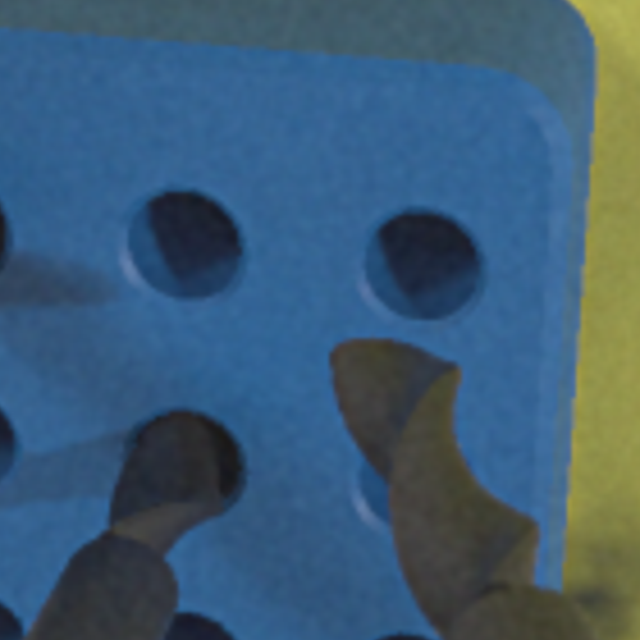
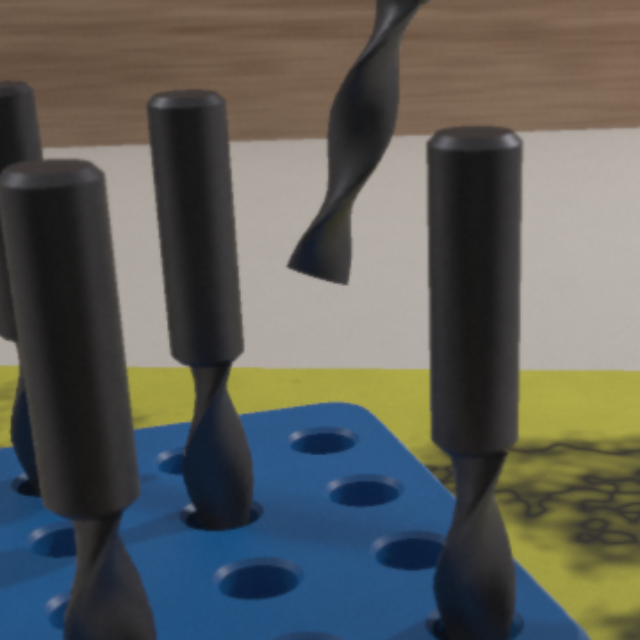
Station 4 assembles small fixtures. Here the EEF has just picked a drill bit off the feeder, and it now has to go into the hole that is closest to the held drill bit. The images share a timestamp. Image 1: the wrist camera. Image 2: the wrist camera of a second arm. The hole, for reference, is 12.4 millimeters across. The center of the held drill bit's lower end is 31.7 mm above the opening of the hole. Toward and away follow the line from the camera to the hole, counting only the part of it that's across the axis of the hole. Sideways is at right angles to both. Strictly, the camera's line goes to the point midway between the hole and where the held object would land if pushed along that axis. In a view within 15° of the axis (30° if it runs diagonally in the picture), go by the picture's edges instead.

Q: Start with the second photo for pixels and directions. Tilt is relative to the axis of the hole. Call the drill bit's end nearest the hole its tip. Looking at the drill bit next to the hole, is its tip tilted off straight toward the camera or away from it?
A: Its tip is tilted off toward the camera.
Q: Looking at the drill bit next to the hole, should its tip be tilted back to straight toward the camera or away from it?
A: Its tip should be tilted back away from the camera.
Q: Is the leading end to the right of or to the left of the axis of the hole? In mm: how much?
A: 0.6 mm right
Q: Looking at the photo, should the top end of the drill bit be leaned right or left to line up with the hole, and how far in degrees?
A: Left, 19°
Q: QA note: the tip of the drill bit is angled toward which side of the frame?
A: Left
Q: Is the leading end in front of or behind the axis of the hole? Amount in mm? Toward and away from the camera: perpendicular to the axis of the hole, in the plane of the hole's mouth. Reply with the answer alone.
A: 2.9 mm behind
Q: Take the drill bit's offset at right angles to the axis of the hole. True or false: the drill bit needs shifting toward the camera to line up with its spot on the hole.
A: True
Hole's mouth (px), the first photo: (420, 270)
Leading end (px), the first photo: (389, 365)
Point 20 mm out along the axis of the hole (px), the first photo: (393, 342)
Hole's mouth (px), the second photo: (322, 440)
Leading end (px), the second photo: (317, 275)
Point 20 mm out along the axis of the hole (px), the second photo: (317, 341)
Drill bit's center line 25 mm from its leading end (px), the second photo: (355, 143)
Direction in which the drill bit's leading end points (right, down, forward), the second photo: [-0.30, 0.90, 0.32]
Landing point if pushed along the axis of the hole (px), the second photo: (325, 434)
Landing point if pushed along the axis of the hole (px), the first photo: (433, 248)
